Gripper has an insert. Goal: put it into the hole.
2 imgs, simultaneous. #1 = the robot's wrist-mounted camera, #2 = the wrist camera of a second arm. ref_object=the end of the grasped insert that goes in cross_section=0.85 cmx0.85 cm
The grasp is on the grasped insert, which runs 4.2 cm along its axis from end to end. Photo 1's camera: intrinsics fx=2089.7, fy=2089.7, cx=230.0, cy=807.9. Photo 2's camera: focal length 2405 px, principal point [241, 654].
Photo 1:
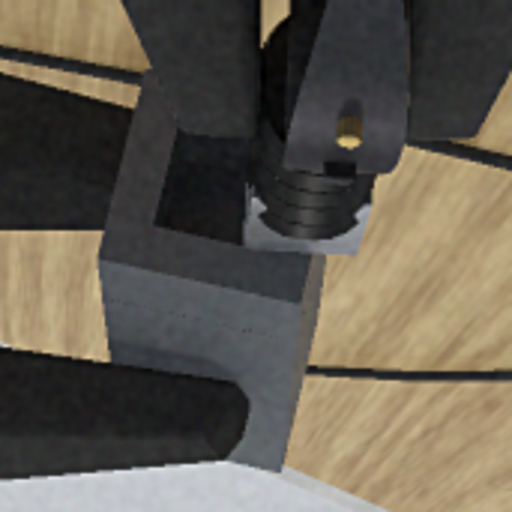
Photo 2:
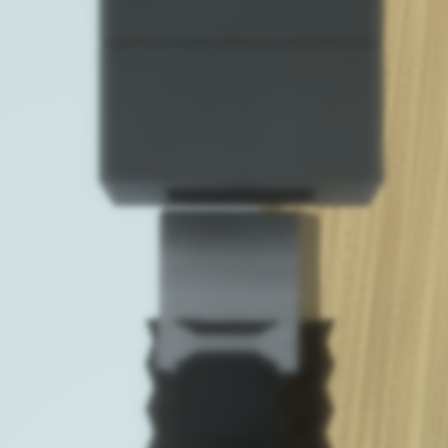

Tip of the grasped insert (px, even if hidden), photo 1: [301, 200]
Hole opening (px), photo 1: [222, 185]
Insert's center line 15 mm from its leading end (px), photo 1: [322, 108]
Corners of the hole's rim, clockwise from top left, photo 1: [179, 120], [291, 145], [265, 251], [152, 225]
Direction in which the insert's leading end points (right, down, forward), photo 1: [-0.06, 0.13, 0.99]
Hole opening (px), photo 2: [241, 195]
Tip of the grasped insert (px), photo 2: [241, 211]
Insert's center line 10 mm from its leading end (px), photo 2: [240, 376]
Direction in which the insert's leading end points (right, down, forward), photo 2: [0.01, -0.99, -0.15]
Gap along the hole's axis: 0.4 mm
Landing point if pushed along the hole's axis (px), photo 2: [241, 204]
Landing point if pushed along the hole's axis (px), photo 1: [301, 203]
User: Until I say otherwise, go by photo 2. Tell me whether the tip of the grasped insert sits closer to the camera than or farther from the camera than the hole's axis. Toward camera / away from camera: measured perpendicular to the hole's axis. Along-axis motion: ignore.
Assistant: Farther
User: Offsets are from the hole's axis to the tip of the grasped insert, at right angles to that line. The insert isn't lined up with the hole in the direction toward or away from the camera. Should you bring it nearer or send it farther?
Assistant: Nearer
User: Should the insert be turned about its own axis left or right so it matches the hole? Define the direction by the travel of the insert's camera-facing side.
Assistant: Right
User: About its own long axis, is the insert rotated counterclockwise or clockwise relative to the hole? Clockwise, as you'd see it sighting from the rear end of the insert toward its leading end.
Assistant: Counterclockwise
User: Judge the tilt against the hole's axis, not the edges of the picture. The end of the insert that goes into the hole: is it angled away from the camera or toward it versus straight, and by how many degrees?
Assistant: Toward the camera, 3°
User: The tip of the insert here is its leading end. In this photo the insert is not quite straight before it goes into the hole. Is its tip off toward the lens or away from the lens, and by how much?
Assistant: Toward the lens, 3°
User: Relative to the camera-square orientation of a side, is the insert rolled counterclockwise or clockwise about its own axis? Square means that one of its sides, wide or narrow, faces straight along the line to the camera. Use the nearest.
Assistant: Counterclockwise
